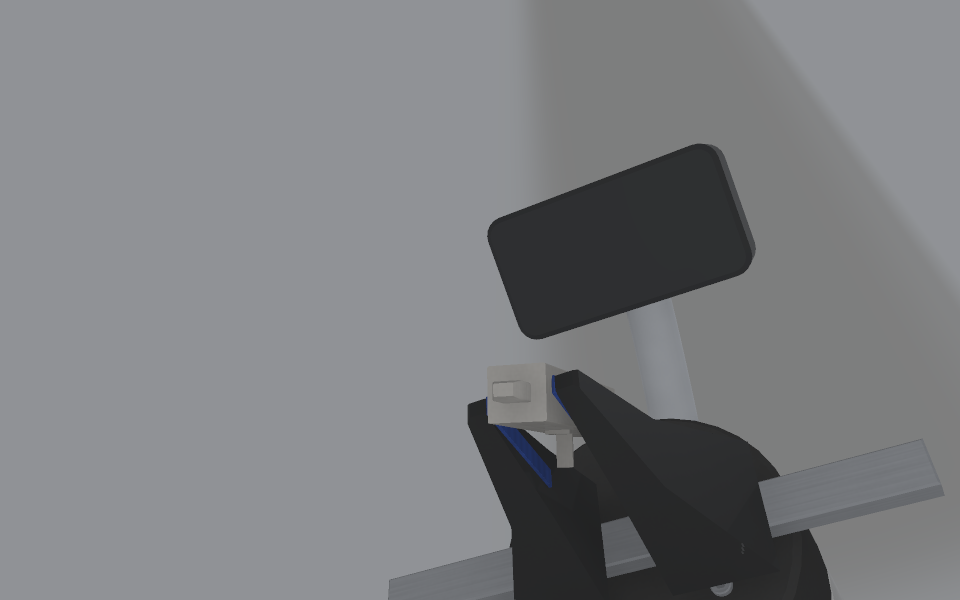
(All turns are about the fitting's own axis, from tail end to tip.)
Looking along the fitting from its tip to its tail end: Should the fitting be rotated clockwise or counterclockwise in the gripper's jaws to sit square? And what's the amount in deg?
13.9 degrees counterclockwise

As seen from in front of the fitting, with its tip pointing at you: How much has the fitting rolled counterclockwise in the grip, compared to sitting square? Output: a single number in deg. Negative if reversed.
-13.9

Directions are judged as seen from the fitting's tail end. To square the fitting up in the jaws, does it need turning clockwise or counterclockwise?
Clockwise

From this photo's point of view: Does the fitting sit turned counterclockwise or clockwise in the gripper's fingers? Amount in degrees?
13.9 degrees clockwise
